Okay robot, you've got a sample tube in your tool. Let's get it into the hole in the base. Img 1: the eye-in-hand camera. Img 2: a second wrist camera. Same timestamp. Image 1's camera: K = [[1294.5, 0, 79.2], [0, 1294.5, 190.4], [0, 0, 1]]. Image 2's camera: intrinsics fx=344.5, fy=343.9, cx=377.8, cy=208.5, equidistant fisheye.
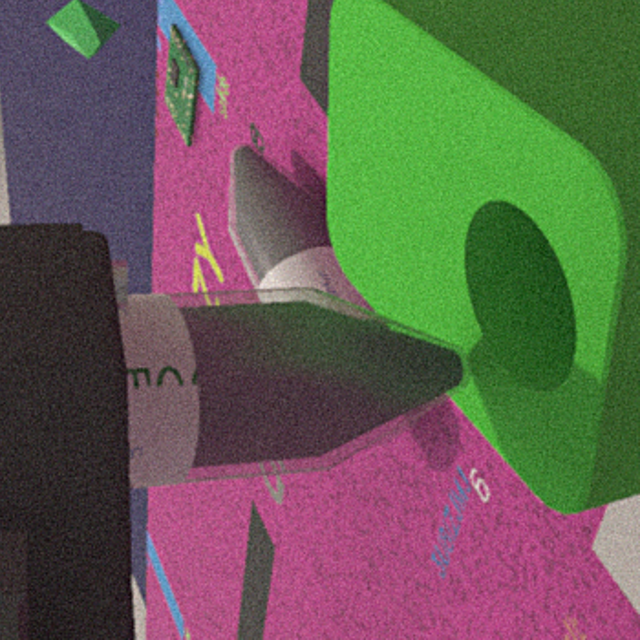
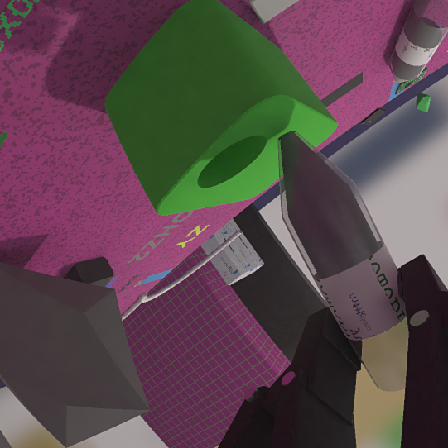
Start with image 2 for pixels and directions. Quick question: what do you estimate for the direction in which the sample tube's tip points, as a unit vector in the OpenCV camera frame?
[-0.44, -0.89, -0.08]
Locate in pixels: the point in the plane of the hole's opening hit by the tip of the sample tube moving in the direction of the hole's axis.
(282, 129)
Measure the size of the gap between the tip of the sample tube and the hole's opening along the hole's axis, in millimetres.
2.4 mm
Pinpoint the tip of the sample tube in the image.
(286, 135)
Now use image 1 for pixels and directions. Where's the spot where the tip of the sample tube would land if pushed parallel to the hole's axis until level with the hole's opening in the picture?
(474, 363)
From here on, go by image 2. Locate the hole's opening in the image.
(232, 162)
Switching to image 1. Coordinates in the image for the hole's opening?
(516, 296)
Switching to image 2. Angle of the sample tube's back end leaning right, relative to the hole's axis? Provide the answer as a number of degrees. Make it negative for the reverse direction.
-10
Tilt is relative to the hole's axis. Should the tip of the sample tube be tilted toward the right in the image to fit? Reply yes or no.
no
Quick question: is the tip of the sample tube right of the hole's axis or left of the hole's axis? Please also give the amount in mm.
right, 18.0 mm
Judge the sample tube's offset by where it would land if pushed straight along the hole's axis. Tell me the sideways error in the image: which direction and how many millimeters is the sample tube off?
Right, 18.0 mm
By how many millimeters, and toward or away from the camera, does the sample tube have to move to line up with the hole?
1.7 mm toward the camera.
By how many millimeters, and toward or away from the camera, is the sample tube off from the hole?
1.7 mm away from the camera.
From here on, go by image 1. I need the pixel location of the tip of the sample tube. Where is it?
(458, 367)
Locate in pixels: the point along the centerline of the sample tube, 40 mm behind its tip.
(180, 387)
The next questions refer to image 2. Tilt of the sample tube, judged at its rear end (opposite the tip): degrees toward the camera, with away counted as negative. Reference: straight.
-6°
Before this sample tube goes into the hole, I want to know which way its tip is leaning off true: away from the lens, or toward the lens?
Toward the lens
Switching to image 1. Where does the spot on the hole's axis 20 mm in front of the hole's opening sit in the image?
(370, 333)
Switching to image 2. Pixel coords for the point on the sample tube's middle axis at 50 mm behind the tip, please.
(360, 282)
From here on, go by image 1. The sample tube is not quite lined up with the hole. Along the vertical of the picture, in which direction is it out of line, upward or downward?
Downward
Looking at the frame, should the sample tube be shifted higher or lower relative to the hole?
Higher
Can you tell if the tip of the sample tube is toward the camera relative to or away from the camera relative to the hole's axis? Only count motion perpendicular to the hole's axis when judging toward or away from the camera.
away
